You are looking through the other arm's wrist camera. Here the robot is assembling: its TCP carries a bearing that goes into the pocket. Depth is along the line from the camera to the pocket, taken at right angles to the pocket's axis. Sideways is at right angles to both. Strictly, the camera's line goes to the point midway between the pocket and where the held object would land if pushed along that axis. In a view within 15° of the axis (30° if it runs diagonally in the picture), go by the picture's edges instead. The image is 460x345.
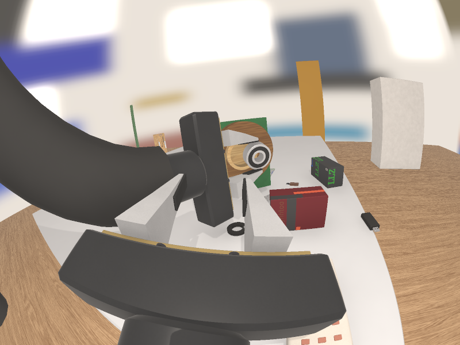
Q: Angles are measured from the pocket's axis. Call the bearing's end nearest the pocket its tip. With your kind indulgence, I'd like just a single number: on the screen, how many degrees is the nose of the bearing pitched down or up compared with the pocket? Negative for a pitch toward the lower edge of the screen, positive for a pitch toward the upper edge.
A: +9°
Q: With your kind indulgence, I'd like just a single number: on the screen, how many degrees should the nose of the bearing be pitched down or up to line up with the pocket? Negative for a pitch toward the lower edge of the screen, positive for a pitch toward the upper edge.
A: -9°
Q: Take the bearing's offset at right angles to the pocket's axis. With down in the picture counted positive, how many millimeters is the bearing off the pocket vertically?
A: -10 mm
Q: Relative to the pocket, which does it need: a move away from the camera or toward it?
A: toward
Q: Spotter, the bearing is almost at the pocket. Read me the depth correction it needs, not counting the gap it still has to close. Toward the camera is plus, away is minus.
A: +12 mm
